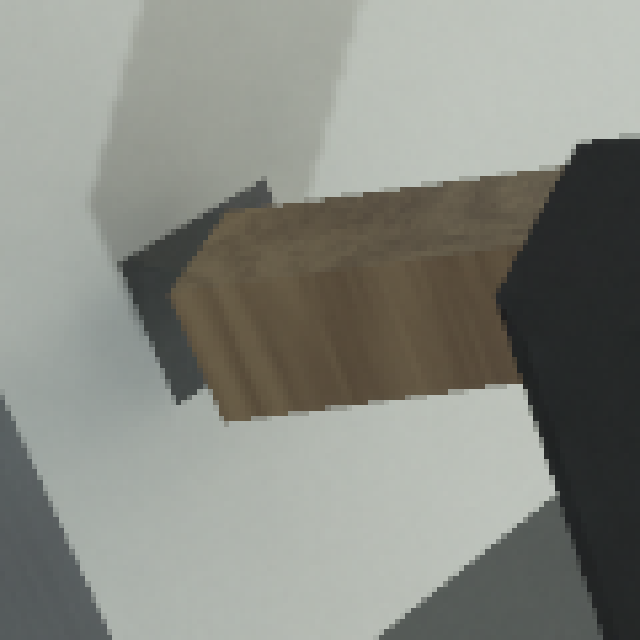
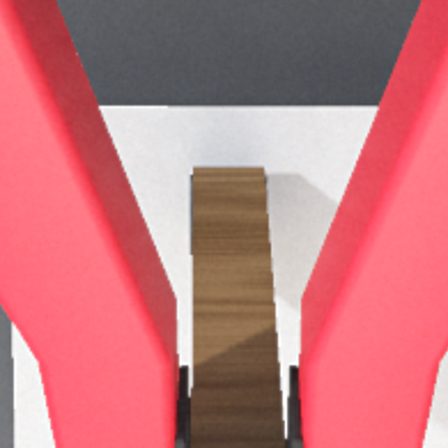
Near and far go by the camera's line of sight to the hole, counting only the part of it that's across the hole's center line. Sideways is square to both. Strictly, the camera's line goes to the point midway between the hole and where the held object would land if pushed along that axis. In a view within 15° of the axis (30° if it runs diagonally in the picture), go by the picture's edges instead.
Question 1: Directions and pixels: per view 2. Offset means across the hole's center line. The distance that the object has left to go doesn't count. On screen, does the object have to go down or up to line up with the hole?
Down
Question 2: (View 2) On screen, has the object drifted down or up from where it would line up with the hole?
Up
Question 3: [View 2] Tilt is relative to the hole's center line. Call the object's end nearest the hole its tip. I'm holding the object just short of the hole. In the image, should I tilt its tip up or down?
Down
